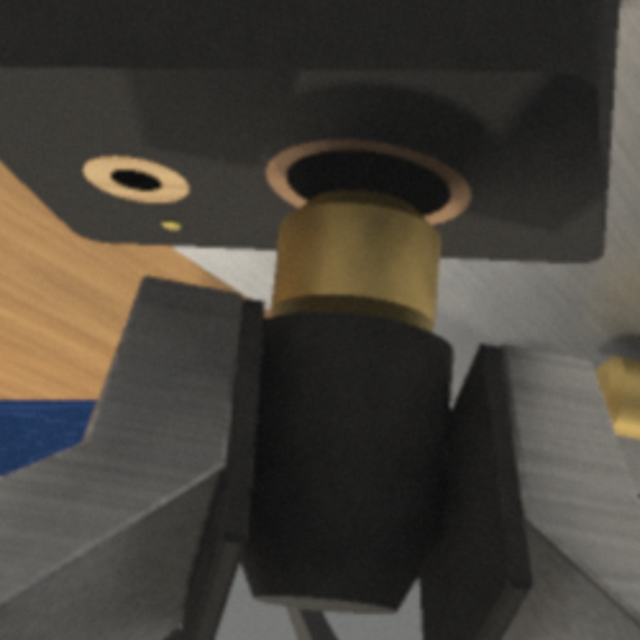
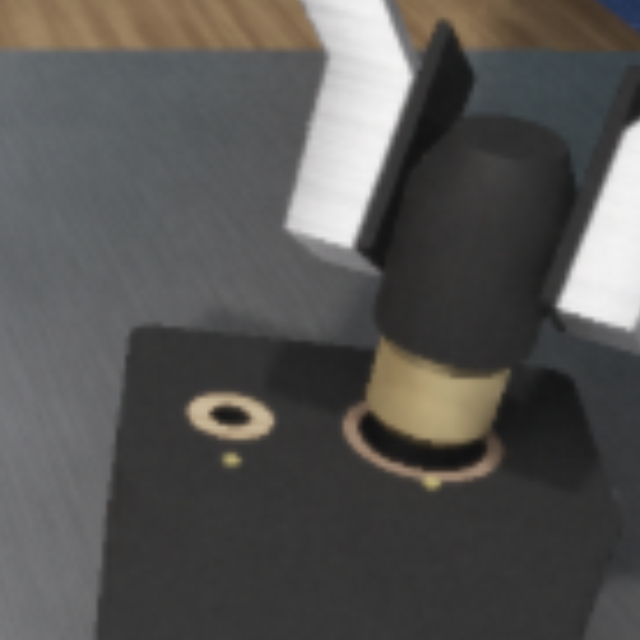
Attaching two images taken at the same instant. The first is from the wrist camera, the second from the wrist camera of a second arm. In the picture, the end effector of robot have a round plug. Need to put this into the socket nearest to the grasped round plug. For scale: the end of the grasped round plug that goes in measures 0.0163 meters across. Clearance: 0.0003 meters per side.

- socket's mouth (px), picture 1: [368, 187]
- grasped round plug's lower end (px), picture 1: [362, 213]
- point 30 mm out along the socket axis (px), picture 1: [328, 477]
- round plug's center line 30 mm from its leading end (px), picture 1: [334, 508]
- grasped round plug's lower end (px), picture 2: [424, 423]
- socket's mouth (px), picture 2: [422, 437]
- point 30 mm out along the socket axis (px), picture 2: [477, 223]
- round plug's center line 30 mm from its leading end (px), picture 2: [489, 209]
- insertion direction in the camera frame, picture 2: [-0.07, 0.79, 0.61]
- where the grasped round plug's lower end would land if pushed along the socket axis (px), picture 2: [419, 440]
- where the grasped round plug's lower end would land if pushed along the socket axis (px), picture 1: [365, 190]

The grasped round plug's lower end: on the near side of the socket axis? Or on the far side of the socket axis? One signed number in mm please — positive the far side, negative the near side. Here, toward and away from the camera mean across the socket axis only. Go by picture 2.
-1

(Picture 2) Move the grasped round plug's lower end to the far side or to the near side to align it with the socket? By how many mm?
far side, 1 mm

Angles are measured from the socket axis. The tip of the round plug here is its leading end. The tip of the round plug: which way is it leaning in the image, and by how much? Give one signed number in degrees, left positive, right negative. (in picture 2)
2.1°

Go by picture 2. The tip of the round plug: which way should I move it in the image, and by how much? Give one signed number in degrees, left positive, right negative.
-2.1°

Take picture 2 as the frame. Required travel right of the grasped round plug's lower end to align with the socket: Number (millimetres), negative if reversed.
0

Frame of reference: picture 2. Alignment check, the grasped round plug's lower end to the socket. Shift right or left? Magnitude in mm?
0 mm

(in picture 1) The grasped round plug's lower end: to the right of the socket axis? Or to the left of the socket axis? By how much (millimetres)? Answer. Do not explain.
0 mm
